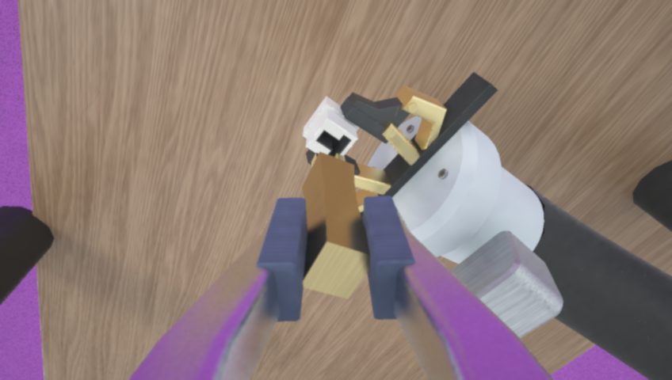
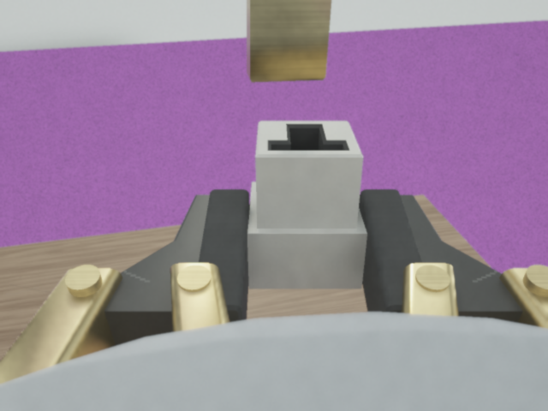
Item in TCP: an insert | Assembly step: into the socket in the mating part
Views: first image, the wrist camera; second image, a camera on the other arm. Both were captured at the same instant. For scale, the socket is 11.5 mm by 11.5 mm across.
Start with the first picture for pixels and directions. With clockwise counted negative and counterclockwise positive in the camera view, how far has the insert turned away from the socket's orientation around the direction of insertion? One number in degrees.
+11°
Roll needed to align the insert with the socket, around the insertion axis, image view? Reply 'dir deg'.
cw 11
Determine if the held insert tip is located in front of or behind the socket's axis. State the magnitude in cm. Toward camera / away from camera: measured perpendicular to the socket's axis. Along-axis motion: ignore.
Behind, 0.35 cm
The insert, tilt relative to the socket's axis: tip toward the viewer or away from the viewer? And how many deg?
0 deg
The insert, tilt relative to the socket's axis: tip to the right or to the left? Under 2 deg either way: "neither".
Left
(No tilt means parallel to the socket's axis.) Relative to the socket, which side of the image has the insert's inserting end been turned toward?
Left
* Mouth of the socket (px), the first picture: (331, 143)
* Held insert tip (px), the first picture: (326, 161)
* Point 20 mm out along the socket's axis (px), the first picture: (332, 165)
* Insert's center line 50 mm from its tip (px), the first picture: (335, 244)
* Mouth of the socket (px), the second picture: (306, 136)
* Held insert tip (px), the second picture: (280, 71)
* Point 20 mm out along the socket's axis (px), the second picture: (310, 5)
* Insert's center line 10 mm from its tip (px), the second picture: (282, 1)
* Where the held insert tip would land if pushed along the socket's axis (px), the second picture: (280, 136)
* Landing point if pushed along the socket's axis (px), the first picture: (326, 150)
